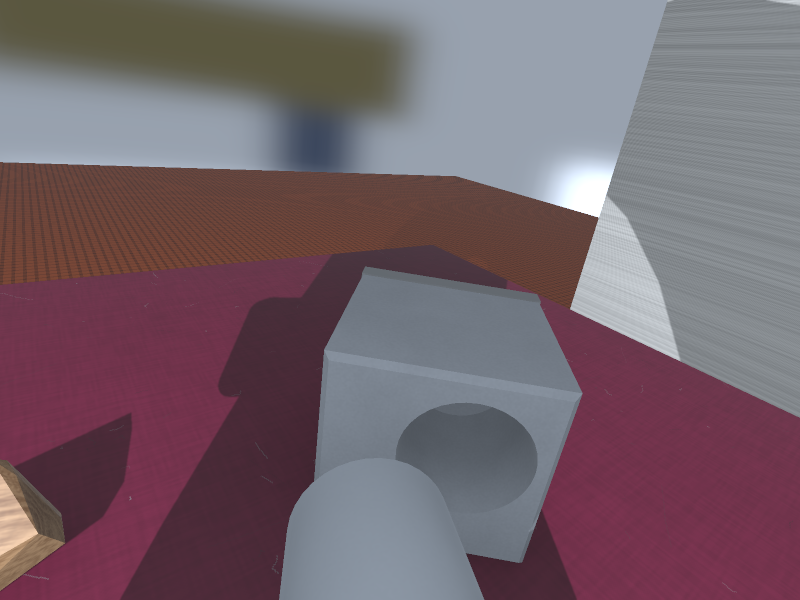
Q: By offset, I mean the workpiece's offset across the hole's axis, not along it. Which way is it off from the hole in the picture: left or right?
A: Left
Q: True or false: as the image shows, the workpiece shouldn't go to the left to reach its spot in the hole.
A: True
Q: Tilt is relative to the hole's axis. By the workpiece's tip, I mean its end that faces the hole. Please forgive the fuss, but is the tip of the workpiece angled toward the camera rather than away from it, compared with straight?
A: No
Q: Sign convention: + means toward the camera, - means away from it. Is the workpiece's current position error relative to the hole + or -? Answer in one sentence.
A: The error is +.
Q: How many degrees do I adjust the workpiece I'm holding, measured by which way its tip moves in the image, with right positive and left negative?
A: 14.5°
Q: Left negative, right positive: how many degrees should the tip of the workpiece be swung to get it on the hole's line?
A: 14.5°
